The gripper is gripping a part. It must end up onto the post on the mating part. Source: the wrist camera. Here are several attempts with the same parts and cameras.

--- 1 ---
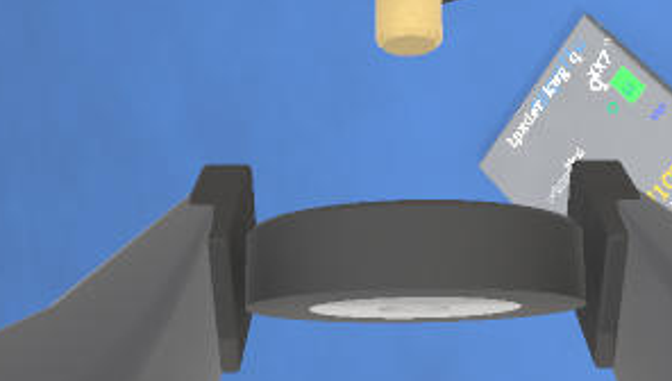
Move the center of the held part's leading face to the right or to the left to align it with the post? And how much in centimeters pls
0.00 cm
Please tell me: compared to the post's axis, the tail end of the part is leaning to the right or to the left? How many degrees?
0 deg
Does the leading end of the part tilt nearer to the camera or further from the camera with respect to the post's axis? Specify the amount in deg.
0 deg

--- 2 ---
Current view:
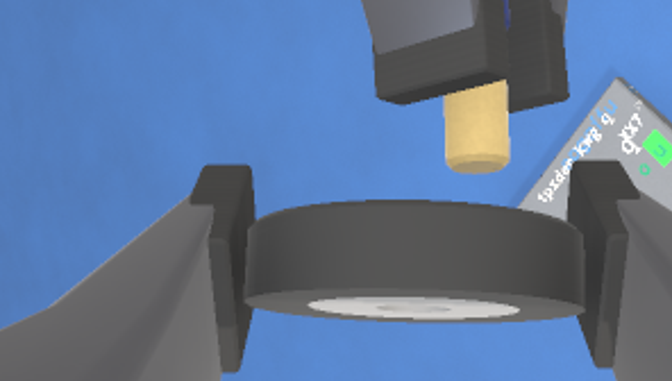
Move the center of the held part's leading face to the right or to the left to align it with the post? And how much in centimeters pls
Right, 0.93 cm
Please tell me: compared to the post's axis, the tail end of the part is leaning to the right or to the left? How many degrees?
Left, 2 deg

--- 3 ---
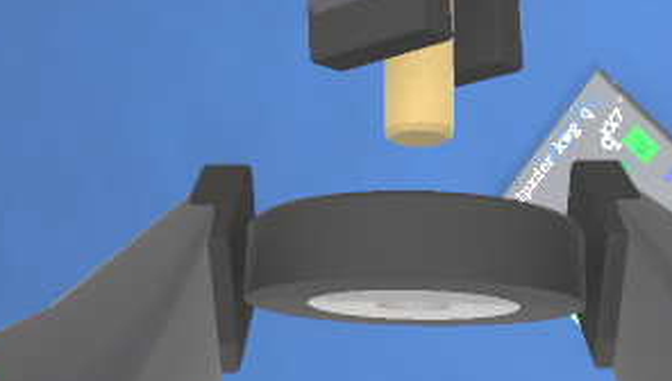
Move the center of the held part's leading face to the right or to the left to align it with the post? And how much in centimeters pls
Right, 0.06 cm
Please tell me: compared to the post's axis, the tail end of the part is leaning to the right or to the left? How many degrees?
Left, 1 deg
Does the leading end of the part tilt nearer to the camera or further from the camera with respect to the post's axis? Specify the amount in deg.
Further, 1 deg

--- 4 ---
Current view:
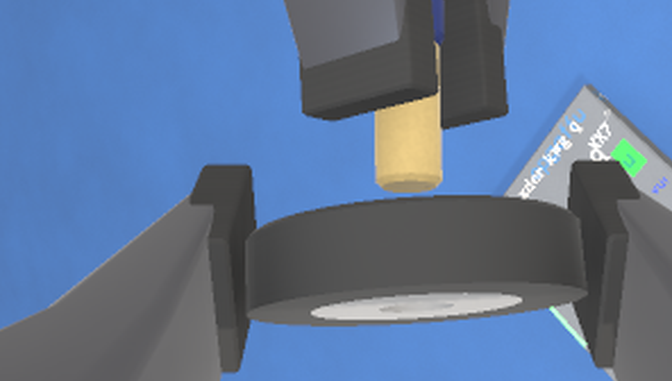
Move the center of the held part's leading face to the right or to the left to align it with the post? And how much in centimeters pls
Left, 0.02 cm
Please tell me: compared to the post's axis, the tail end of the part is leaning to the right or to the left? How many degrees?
Right, 3 deg
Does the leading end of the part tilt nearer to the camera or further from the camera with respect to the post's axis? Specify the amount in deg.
Further, 1 deg

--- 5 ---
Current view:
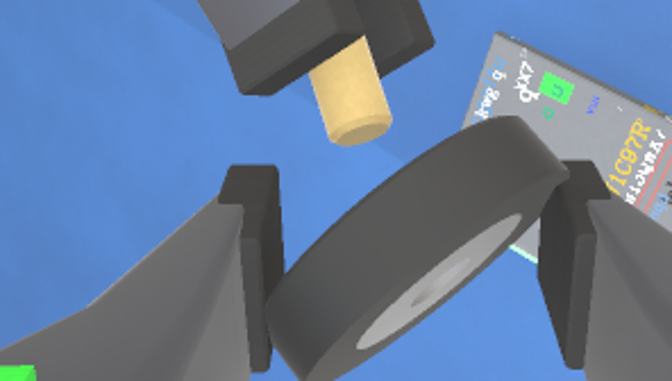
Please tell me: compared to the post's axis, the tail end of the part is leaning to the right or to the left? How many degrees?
Right, 21 deg
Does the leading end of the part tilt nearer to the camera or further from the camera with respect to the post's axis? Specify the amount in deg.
Further, 1 deg

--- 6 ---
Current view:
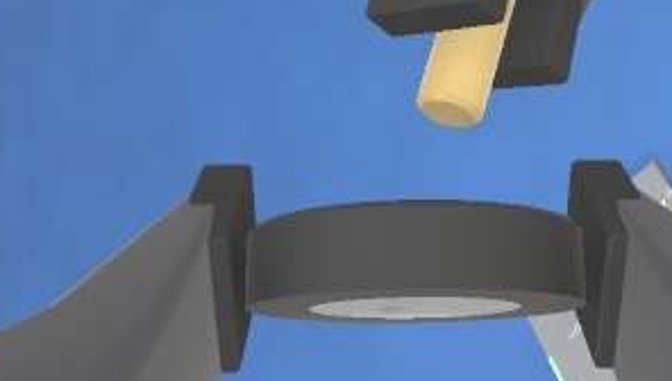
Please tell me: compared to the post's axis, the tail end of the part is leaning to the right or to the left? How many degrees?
Right, 17 deg
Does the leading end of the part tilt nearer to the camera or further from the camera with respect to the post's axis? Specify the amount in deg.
Nearer, 6 deg

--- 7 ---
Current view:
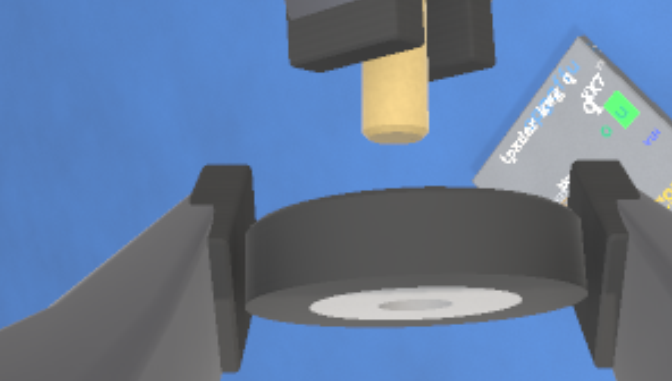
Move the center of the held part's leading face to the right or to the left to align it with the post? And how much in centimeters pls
Left, 0.21 cm
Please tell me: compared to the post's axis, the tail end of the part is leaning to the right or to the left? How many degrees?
Right, 1 deg
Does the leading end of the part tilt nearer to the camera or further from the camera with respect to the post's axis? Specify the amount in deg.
Further, 6 deg
